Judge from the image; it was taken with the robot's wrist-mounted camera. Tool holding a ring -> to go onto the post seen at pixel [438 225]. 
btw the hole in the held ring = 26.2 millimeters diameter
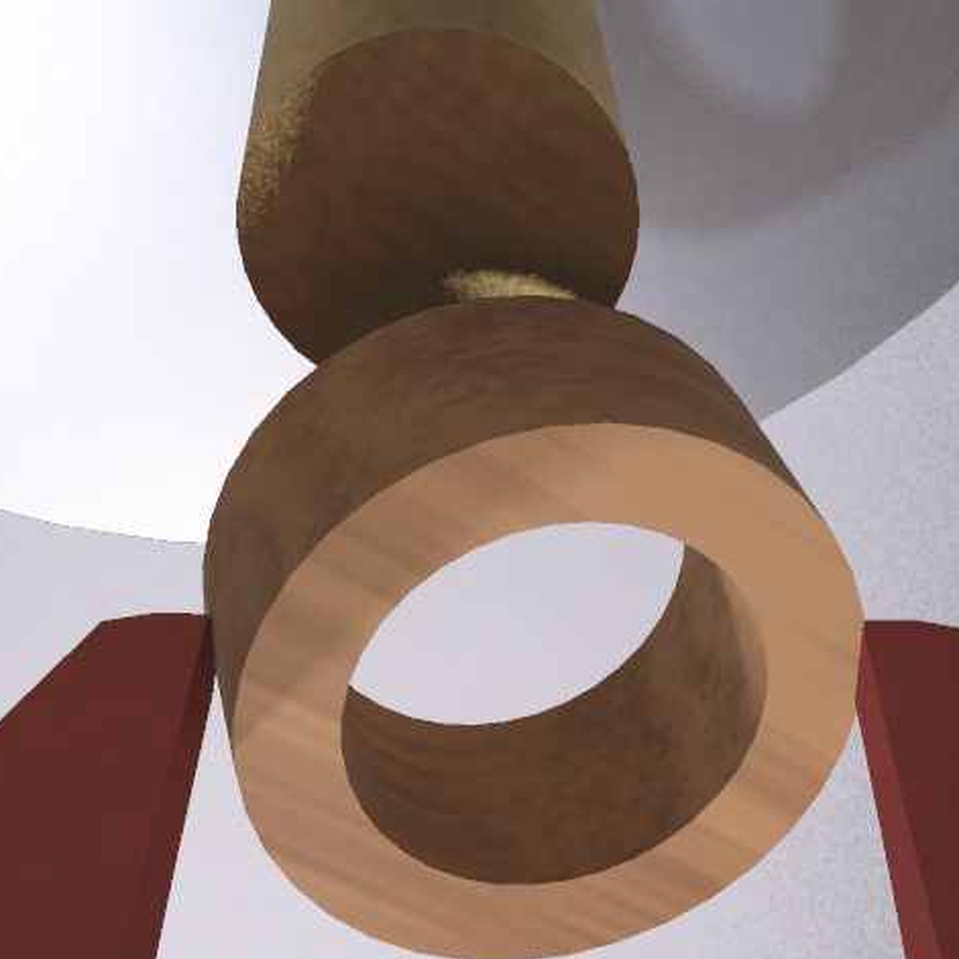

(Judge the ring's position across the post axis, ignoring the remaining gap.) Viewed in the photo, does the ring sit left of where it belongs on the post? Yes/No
No

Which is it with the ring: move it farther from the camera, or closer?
Move it closer to the camera, 22.0 mm.

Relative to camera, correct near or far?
Near

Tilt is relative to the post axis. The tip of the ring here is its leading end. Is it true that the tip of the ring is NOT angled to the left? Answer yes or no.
no
